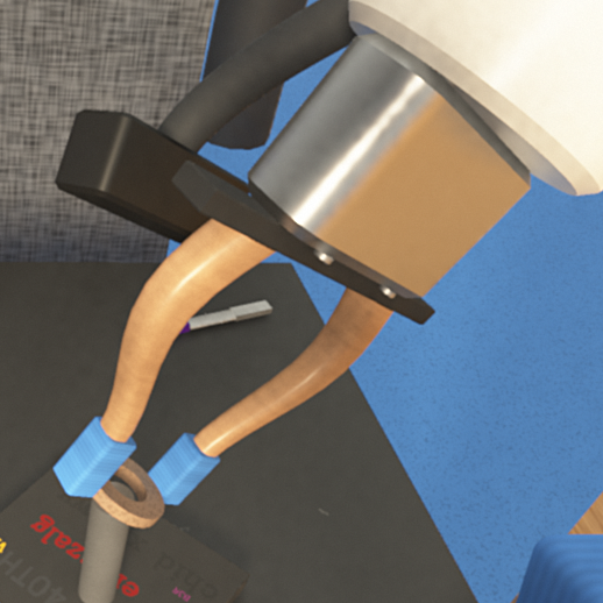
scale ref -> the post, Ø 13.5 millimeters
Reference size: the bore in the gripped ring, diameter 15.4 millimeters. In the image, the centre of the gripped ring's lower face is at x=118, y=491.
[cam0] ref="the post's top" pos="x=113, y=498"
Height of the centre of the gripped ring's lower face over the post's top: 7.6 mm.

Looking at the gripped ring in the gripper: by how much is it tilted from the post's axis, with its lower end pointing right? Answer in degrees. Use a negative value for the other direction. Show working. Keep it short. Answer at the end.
Lower end at x=118, y=491
10 mm back along its center line: x=138, y=469
If it were straight, that would be at x=122, y=469
The difference has a component of 15.4 px right
At about 3.35 px/mm, that's 15.4 / 3.35 = 4.6 mm
Its back end leans asin(4.6 / 10) = 27° that way, so its lower end points left
Answer: -27
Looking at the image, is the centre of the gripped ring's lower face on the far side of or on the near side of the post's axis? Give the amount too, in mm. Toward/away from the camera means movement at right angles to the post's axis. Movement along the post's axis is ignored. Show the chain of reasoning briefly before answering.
Lower end at x=118, y=491, post at x=113, y=498
Gap along the axis ≈ 7.6 mm
Pushed straight on, it lands at x=115, y=506
Its miss has a component of 8.2 px to the near side
Scale that way ≈ 2.45 px/mm
Offset = 8.2 / 2.45 = 3.3 mm
Answer: 3.3 mm to the near side
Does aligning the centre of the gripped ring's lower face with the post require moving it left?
Yes
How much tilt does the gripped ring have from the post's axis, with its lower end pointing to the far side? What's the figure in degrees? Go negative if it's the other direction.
-17
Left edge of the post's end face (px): x=92, y=494
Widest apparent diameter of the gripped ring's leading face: 94 px
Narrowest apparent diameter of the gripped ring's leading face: 45 px
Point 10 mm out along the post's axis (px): x=117, y=477
